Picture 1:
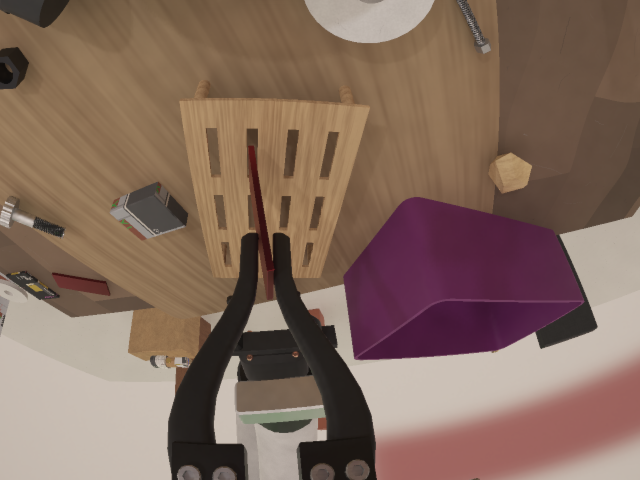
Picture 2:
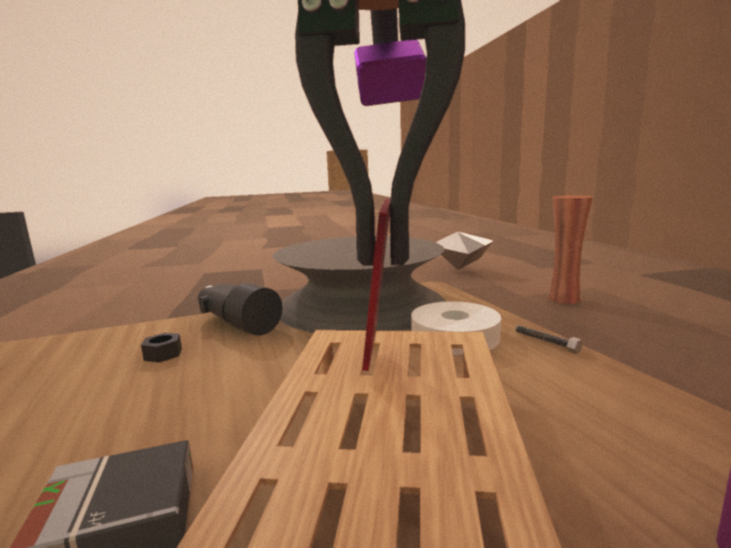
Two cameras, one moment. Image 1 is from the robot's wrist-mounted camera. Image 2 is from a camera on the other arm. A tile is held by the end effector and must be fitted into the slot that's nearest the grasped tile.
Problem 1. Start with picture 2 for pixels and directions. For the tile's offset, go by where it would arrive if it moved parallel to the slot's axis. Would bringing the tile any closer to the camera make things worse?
Yes
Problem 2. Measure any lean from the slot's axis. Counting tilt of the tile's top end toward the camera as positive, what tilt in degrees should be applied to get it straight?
-5°
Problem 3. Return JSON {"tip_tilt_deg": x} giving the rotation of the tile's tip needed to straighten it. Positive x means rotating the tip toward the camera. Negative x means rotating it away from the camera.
{"tip_tilt_deg": 5}
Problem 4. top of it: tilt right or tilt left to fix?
left
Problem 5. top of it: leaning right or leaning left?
right
